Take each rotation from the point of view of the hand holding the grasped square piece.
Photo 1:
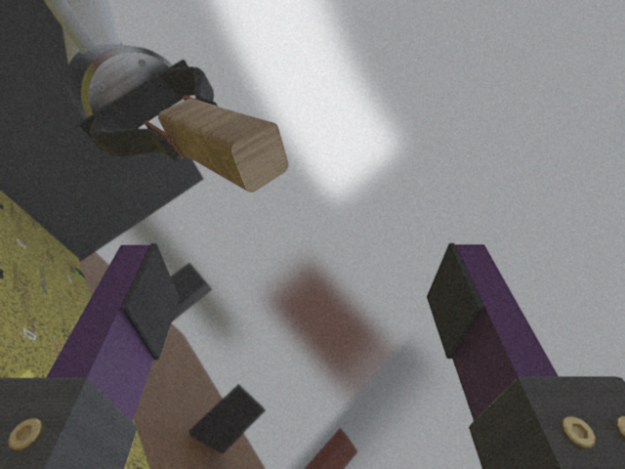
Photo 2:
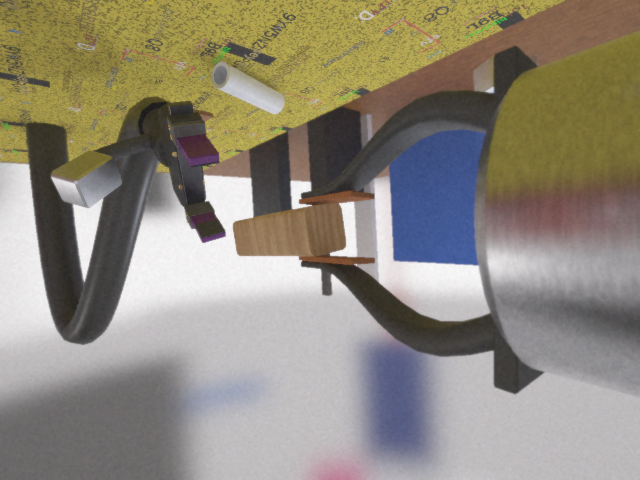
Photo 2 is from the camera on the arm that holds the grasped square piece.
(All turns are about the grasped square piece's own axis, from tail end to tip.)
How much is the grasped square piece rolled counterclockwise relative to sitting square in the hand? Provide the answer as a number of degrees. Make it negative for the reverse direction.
+9
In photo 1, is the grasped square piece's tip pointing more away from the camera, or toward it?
toward
